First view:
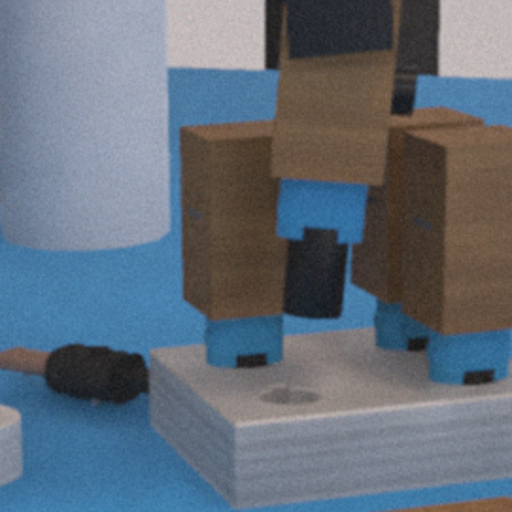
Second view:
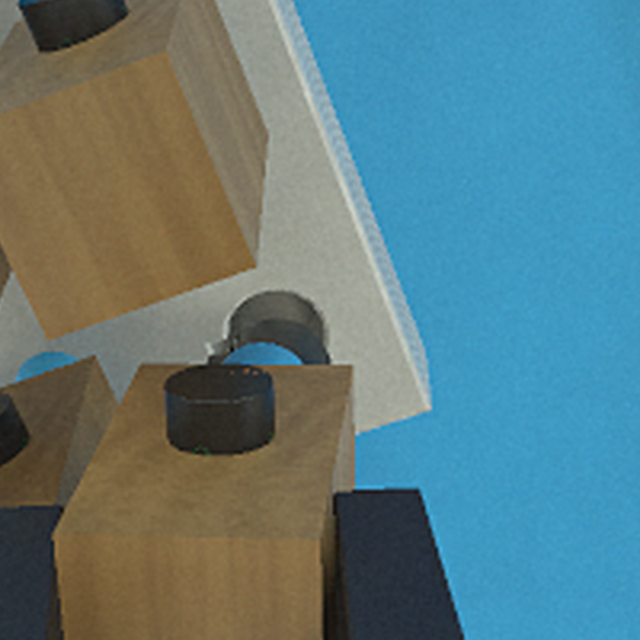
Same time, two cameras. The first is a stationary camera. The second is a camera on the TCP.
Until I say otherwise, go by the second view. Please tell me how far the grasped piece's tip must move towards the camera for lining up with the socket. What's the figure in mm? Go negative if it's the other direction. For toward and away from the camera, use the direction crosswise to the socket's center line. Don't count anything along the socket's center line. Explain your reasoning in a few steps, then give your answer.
The second view: tip at x=279, y=366, socket at x=275, y=337
The first view: tip at x=311, y=314, socket at x=289, y=395
Let g be the gap along the axis, d the offset away from the second view's camera, and s the offset to the right in the second view
s ≈ 0.8 mm
In the second view it looks 3.8 mm out along the axis: 0.42 g + 0.91 d = 3.8
In the first view it looks 19.0 mm out along the axis: 0.96 g + 0.02 d - 0.28 s = 19.0
Solving: g = 20.1 mm, d = -5.1 mm
So: -5.1
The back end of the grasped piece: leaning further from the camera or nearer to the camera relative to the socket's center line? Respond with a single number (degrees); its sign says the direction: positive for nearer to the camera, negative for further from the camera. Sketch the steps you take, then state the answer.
Tip at x=279, y=366
50 mm back along its center line: x=230, y=529
If it were straight, that would be at x=269, y=567
The difference has a component of 33.6 px nearer to the camera
At about 7.79 px/mm, that's 33.6 / 7.79 = 4.3 mm
Its back end leans asin(4.3 / 50) = 5° that way, so its tip points further from the camera
So: 5
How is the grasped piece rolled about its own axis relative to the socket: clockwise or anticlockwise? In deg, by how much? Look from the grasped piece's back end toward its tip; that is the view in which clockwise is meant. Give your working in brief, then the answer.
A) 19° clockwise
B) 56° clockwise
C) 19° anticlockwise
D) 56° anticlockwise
Across its tip, its midline runs from x=222, y=366 to x=337, y=367
Matched to the socket, that would run from x=226, y=383 to x=334, y=349
So it's rolled about 19° clockwise
So: A
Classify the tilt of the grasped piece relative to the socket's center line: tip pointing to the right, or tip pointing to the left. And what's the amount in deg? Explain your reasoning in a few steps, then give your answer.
Tip at x=279, y=366
50 mm back along its center line: x=230, y=529
If it were straight, that would be at x=269, y=567
The difference has a component of 40.7 px to the left
At about 9.2 px/mm, that's 40.7 / 9.2 = 4.4 mm
Its back end leans asin(4.4 / 50) = 5° that way, so its tip points to the right
So: right, 5°
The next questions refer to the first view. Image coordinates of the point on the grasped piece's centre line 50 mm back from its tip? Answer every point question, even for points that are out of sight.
x=332, y=100
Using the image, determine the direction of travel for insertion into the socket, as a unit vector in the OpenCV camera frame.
[0.04, 0.95, 0.31]
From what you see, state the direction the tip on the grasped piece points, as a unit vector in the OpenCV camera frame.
[-0.06, 0.97, 0.24]
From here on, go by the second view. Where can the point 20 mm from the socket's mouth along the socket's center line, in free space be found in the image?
x=271, y=399
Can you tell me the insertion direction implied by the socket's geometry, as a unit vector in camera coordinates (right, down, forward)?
[0.06, -0.48, 0.87]
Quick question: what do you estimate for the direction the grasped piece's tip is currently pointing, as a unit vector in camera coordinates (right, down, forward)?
[0.15, -0.40, 0.91]
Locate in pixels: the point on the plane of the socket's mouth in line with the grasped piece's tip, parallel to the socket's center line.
x=282, y=305
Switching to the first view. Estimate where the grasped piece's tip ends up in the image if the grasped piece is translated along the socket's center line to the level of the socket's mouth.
x=311, y=396
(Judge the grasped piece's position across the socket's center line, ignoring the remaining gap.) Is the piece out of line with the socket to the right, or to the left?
right
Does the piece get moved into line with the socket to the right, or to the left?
left
